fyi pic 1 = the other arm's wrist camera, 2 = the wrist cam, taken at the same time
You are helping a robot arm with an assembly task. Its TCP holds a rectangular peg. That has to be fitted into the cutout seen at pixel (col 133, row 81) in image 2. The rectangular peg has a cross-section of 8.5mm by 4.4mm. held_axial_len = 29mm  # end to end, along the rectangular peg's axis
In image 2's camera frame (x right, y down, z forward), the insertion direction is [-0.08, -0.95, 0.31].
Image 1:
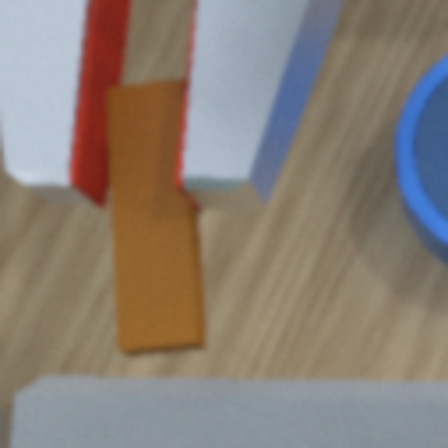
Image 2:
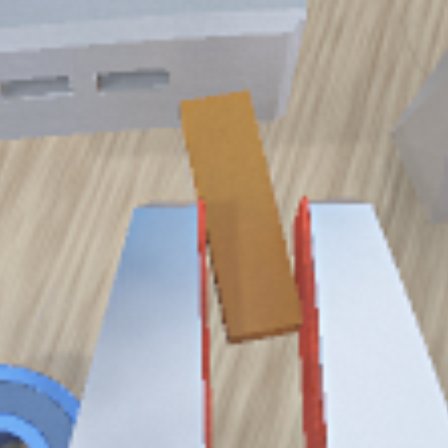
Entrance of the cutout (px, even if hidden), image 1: (251, 390)
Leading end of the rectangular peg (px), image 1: (163, 349)
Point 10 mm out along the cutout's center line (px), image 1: (255, 296)
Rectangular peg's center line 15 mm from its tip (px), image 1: (155, 213)
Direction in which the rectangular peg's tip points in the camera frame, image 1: [0.08, 0.97, -0.22]
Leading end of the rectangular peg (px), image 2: (214, 103)
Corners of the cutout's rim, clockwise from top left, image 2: (97, 74), (168, 69), (169, 87), (100, 92)
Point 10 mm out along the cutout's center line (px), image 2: (137, 153)
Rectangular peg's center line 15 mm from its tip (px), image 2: (239, 216)
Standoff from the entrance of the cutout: 4 mm
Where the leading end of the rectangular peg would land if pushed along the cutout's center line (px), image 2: (211, 74)
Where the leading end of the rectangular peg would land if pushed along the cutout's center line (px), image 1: (160, 388)
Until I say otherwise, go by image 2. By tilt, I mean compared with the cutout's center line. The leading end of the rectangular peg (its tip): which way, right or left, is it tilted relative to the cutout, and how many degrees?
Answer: Left, 7°
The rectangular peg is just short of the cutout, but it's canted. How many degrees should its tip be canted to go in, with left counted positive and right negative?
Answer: -7°
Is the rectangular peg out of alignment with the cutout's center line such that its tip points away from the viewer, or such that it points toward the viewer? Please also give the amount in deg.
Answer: 0 degrees
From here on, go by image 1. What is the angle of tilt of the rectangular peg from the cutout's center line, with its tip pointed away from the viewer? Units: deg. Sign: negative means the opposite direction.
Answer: -1
